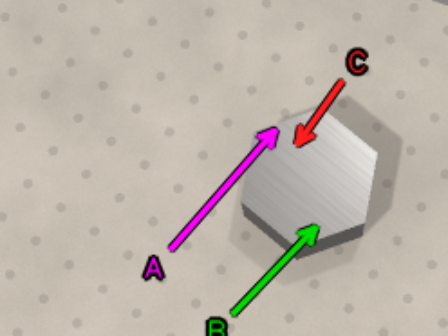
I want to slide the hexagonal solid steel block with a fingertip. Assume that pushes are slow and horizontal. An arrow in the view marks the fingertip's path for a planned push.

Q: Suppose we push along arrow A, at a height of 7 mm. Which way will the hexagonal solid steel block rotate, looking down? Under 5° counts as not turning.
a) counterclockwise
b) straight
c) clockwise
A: c
